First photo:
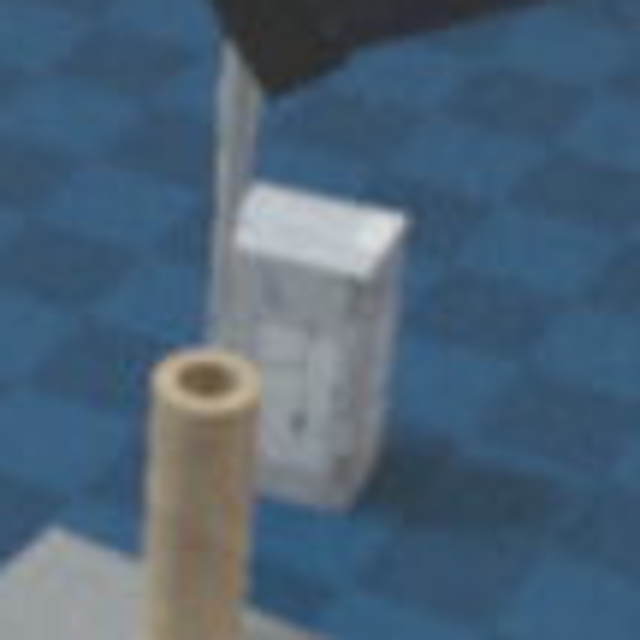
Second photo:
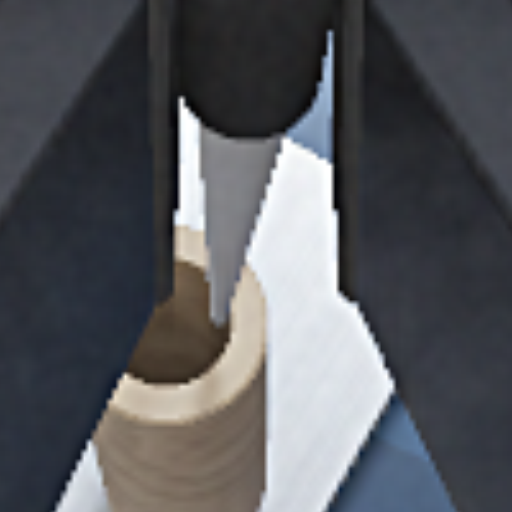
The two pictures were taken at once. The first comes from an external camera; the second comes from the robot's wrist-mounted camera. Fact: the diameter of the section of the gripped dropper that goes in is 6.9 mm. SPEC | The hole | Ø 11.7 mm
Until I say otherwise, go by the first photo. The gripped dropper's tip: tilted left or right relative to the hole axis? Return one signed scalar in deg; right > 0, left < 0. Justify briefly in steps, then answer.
Tip at (216, 340)
30 mm back along its center line: (232, 179)
If it were straight, that would be at (227, 183)
The difference has a component of 4.9 px right
At about 6.11 px/mm, that's 4.9 / 6.11 = 0.8 mm
Its rear end leans asin(0.8 / 30) = 2° that way, so its tip points left
=> -2
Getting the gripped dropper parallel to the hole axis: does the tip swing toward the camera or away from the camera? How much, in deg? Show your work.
Tip at (216, 340)
30 mm back along its center line: (232, 179)
If it were straight, that would be at (227, 183)
The difference has a component of 4.6 px away from the camera
At about 3.13 px/mm, that's 4.6 / 3.13 = 1.5 mm
Its rear end leans asin(1.5 / 30) = 3° that way, so its tip points toward the camera
=> away, 3 degrees
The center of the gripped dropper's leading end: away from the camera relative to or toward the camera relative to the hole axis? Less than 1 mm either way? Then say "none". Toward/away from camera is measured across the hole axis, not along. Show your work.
The first photo: tip at (216, 340), hole at (208, 379)
The second photo: tip at (219, 317), hole at (167, 321)
Let g be the gap along the axis, d the offset away from the first photo's camera, and s the offset to the right in the first photo
s ≈ 1.1 mm
In the first photo it looks 6.6 mm out along the axis: 0.84 g + 0.55 d = 6.6
In the second photo it looks 4.5 mm across the axis (right is positive): 0.99 d - 0.16 s = 4.5
Solving: g = 4.8 mm, d = 4.7 mm
=> away
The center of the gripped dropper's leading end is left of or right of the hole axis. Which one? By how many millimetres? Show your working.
Tip at (216, 340), hole at (208, 379)
Gap along the axis ≈ 4.8 mm
Pushed straight in, it lands at (215, 364)
Its miss has a component of 6.2 px right
Scale that way ≈ 5.87 px/mm
Offset = 6.2 / 5.87 = 1.1 mm
=> right, 1.1 mm
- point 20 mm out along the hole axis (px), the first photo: (214, 277)
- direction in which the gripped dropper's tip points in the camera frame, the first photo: [-0.04, 0.75, 0.66]
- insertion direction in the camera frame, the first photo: [-0.01, 0.72, 0.69]
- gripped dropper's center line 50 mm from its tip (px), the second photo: (244, 104)
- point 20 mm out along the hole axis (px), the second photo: (157, 245)
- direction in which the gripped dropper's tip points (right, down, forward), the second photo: [-0.05, 0.47, 0.88]
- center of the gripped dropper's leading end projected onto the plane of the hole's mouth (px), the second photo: (220, 334)
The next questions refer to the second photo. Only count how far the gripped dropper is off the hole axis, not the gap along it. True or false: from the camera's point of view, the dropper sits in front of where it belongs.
True
